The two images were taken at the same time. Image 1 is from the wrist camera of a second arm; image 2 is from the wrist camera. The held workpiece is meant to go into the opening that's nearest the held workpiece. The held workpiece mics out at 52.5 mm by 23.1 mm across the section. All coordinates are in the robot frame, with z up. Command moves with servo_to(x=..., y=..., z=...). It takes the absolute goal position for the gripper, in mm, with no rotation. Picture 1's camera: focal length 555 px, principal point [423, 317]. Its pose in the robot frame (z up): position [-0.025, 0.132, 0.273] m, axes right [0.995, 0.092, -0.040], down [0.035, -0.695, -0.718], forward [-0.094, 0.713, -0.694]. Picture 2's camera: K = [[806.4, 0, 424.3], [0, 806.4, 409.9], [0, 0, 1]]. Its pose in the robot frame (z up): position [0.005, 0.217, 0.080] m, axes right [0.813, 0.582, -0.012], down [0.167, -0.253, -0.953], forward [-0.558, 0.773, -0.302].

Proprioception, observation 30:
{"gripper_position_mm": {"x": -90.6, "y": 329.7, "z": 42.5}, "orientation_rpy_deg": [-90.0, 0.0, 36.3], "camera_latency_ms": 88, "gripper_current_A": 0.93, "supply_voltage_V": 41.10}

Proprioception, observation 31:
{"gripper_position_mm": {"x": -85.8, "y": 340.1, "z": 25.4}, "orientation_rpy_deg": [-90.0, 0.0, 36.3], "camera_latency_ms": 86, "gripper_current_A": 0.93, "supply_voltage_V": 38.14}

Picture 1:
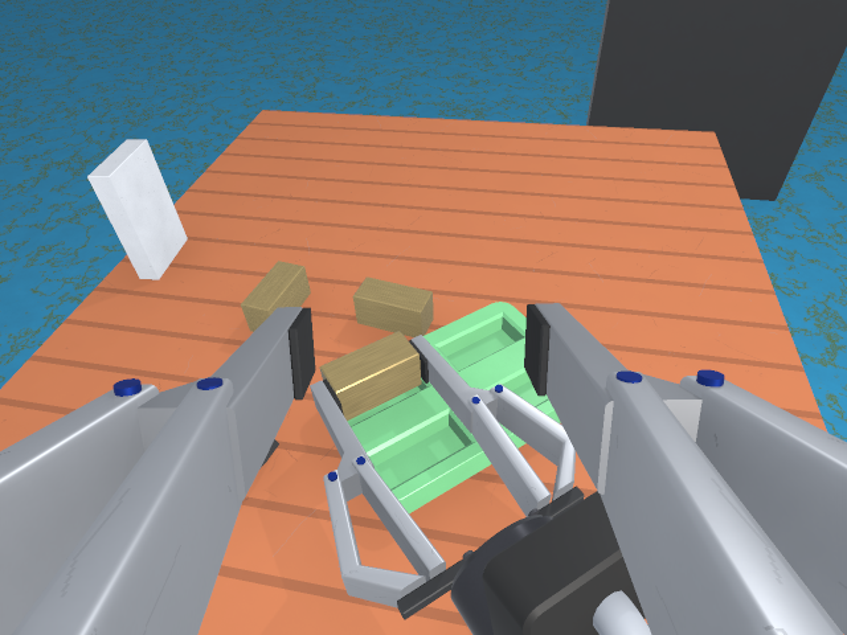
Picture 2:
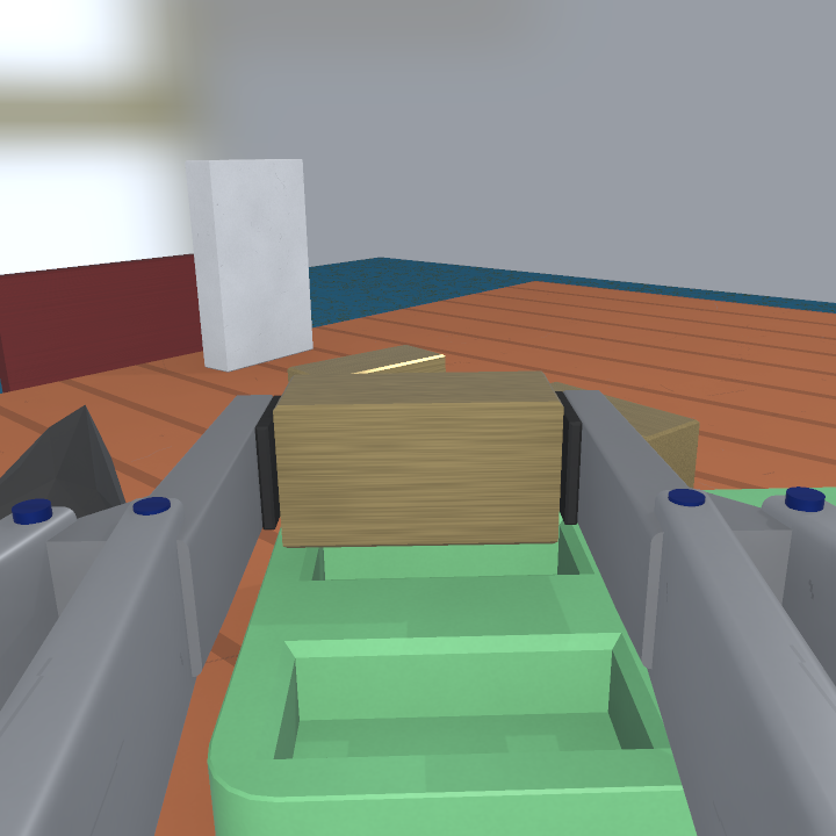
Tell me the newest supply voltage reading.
38.14 V
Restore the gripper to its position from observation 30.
servo_to(x=-90.6, y=329.7, z=42.5)
